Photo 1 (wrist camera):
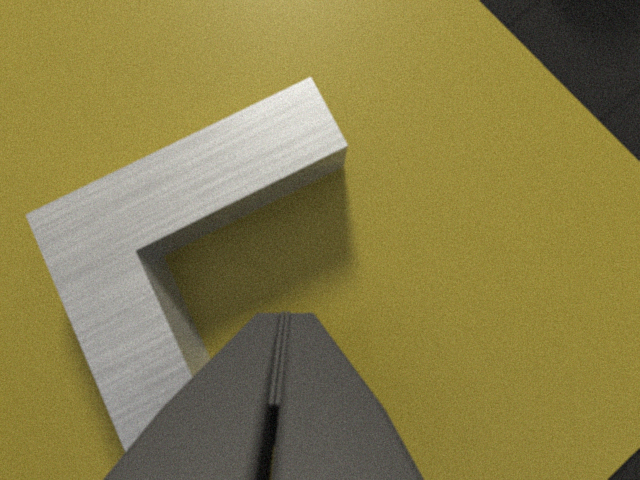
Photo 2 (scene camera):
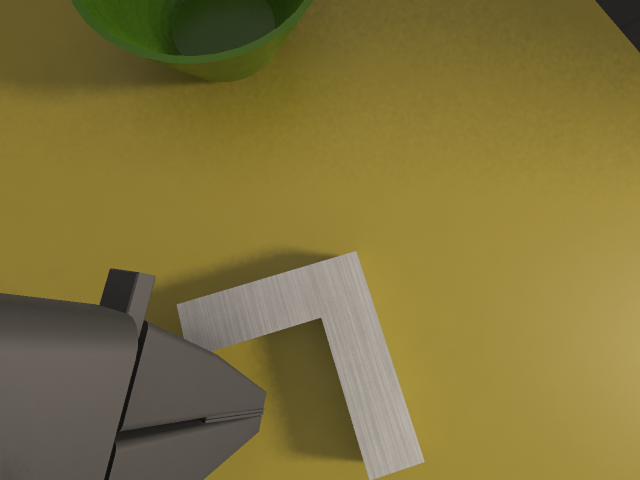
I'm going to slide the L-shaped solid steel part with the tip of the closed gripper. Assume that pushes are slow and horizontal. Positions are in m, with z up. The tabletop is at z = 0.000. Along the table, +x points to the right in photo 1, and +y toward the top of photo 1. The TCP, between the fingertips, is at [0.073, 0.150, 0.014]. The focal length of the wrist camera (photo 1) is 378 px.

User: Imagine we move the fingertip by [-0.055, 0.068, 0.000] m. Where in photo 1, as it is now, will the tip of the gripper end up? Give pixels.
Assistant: [111, 103]

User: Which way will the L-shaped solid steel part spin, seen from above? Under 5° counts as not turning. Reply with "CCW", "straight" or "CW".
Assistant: CCW
